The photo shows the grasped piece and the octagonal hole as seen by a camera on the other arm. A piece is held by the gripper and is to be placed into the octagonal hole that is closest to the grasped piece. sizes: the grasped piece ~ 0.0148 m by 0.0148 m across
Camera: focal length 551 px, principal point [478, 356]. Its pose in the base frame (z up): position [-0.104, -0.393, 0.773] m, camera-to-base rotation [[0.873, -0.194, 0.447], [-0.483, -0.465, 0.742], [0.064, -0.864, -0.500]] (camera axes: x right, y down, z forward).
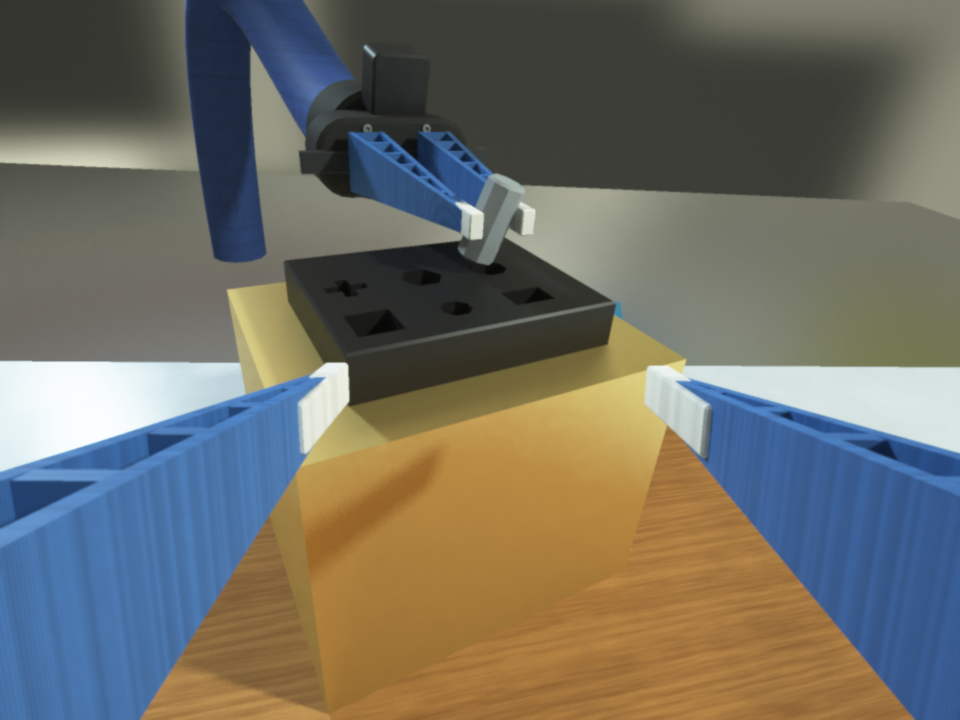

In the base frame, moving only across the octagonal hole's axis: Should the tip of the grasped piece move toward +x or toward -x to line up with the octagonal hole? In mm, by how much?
+x, 7.0 mm
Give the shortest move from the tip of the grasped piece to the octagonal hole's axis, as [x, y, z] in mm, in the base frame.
[7.0, -0.2, 0.0]
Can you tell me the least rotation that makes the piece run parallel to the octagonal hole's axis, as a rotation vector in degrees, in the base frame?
[-10, -17, 0]
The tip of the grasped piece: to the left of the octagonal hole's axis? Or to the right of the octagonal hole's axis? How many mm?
left, 6.1 mm
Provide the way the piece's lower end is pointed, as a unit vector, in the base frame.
[-0.29, 0.17, -0.94]
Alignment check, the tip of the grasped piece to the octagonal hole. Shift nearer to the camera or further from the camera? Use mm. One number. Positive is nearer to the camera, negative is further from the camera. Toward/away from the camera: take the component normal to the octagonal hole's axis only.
-3.4
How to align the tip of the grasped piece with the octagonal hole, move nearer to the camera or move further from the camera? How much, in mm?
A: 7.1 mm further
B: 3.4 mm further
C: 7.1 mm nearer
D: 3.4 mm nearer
B
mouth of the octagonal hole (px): [488, 268]
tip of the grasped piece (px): [474, 257]
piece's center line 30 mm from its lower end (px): [504, 190]
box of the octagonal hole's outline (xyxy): [469, 261, 506, 274]
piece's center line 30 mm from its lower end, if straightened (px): [478, 184]
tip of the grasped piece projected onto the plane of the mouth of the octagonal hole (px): [473, 269]
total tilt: 20 degrees
